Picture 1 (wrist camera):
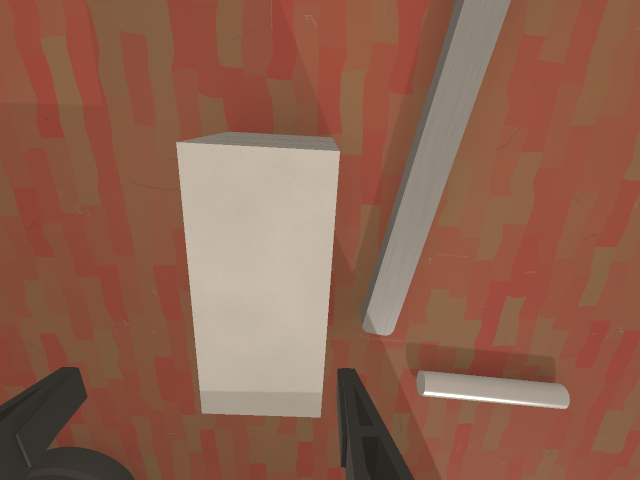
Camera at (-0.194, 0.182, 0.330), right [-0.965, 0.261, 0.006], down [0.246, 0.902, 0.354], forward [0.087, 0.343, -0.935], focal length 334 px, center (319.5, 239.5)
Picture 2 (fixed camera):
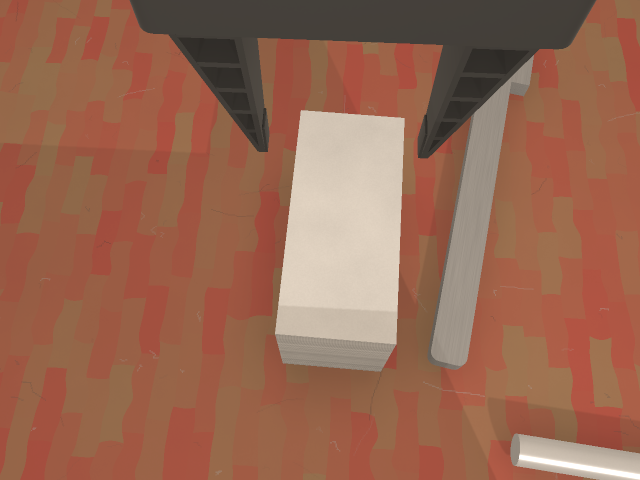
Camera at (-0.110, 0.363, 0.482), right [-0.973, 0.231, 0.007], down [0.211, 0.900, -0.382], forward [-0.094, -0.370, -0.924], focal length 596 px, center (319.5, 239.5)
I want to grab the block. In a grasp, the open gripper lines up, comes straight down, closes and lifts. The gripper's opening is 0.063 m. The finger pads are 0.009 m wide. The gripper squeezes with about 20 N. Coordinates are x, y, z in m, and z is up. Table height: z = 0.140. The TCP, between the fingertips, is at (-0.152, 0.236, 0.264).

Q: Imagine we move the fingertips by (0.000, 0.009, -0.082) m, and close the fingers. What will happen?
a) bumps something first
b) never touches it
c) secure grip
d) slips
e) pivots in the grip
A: c

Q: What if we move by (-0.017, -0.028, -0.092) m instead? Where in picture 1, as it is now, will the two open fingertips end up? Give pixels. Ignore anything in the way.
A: (214, 183) and (347, 185)

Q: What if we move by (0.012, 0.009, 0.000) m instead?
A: (59, 417) and (300, 418)
